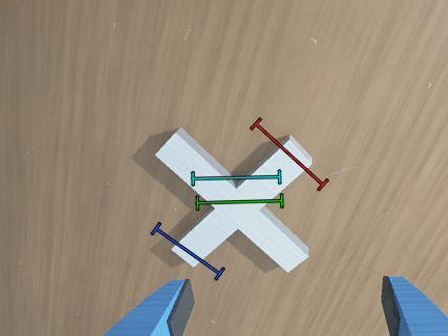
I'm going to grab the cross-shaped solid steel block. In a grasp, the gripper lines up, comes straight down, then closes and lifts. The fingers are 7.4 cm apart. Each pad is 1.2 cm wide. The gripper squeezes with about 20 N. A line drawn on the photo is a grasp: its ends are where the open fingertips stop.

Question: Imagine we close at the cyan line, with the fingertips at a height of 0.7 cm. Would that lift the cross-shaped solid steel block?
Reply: No
